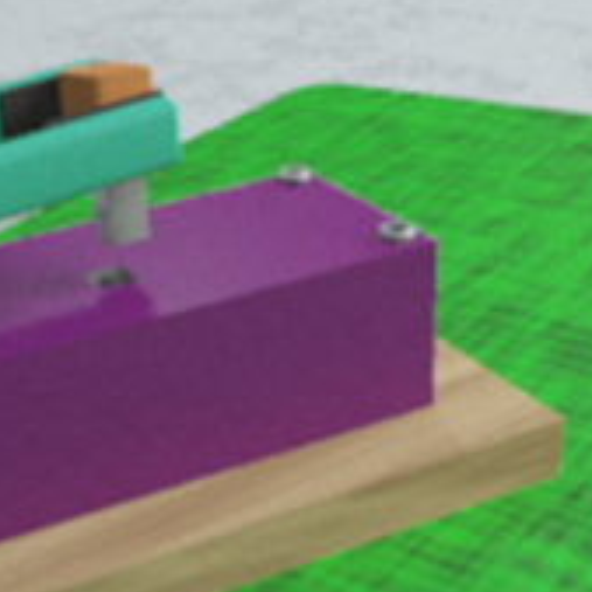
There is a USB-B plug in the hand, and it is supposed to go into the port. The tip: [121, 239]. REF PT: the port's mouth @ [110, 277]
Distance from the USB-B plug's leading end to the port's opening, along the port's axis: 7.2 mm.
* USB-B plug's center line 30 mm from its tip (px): [104, 69]
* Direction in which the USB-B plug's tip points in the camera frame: [0.09, 0.91, 0.39]
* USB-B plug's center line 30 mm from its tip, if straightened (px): [103, 73]
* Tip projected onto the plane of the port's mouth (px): [125, 275]

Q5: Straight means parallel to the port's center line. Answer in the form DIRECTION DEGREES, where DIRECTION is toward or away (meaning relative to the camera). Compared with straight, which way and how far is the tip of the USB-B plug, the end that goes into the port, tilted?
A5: toward 7.9

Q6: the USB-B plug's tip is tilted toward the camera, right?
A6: yes

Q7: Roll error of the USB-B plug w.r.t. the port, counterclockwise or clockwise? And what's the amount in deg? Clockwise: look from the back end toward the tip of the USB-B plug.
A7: Unclear from this view: probably between 18.0° clockwise and 20.0° counterclockwise. A closer look or another angle would help.
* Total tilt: 7.9°
